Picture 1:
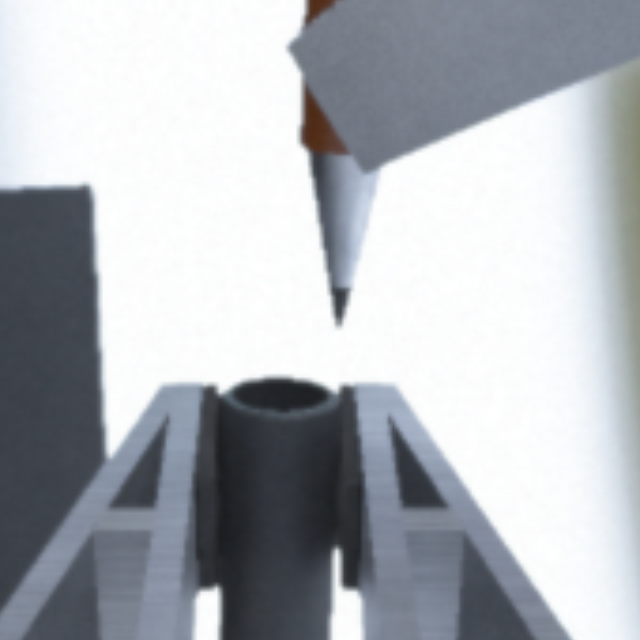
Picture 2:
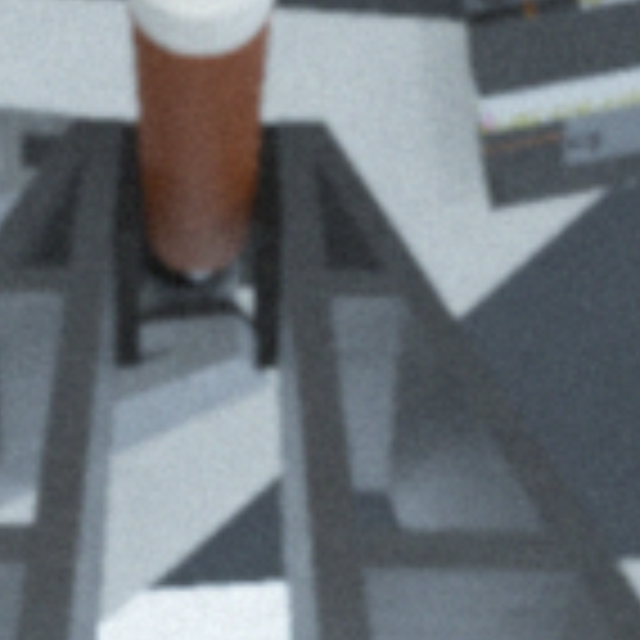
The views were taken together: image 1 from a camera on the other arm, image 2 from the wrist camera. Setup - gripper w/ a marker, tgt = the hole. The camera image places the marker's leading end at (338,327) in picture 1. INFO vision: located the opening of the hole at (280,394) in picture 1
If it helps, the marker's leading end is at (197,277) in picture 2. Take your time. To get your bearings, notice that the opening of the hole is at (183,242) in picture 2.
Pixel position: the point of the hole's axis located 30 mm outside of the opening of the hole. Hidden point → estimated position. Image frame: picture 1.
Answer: (285,142)
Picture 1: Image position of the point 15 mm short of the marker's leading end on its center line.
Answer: (343,203)
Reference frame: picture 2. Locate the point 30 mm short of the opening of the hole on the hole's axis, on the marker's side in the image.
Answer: (181,157)
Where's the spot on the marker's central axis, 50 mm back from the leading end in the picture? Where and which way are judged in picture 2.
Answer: (199,124)
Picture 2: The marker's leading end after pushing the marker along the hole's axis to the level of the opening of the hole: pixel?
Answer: (197,296)
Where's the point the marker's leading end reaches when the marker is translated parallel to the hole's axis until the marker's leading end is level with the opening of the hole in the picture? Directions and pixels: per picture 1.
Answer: (337,391)
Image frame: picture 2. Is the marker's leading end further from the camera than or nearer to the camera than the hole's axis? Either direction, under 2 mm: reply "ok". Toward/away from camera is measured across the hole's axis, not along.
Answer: Nearer
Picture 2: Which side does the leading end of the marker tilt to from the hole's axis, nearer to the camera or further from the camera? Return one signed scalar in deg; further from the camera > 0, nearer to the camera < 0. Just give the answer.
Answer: 1
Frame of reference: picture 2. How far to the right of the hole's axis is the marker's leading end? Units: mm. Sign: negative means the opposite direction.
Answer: 2
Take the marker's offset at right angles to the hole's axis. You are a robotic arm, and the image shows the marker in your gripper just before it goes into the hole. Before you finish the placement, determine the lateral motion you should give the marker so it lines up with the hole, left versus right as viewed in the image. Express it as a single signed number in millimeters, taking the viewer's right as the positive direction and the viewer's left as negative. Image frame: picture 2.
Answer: -2 mm
